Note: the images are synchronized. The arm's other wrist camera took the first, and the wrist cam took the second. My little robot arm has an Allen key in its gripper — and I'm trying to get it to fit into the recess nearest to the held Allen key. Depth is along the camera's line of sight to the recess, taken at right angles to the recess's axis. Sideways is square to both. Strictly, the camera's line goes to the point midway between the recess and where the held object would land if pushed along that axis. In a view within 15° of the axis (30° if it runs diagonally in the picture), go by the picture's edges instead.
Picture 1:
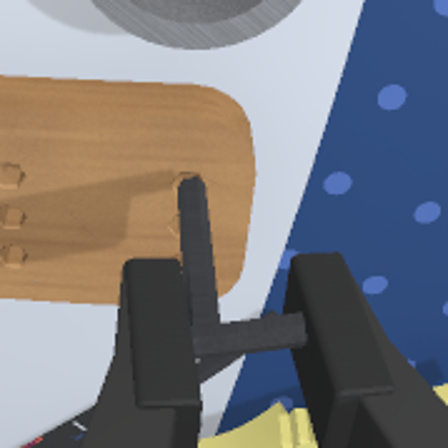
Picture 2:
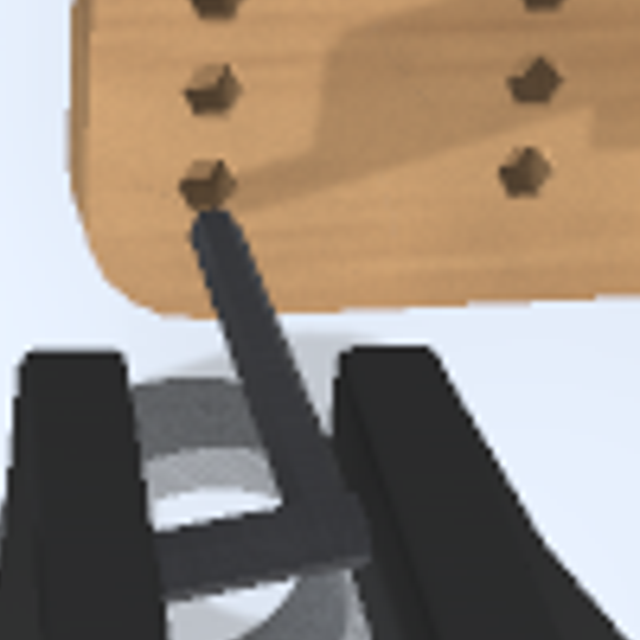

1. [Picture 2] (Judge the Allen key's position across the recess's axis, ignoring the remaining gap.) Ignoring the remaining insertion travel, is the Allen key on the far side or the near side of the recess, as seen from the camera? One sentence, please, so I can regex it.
It is on the far side.
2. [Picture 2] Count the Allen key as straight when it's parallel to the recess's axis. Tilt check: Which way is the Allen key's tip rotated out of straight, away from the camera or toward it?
The tip is rotated 3° toward the camera.
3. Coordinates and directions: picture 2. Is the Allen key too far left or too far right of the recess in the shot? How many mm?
Left, 1.5 mm
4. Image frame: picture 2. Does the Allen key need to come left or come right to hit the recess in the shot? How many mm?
Right, 1.5 mm
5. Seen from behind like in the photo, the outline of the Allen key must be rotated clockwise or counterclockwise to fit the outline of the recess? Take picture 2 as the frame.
clockwise
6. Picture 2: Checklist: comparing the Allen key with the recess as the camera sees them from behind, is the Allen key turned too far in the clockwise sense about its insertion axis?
No
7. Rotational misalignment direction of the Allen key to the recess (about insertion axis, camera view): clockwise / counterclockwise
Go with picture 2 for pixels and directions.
counterclockwise
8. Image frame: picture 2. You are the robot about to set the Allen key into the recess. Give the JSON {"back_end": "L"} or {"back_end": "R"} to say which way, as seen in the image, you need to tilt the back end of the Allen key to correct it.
{"back_end": "R"}
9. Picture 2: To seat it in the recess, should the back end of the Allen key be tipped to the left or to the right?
right
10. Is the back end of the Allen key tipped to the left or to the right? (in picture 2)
left
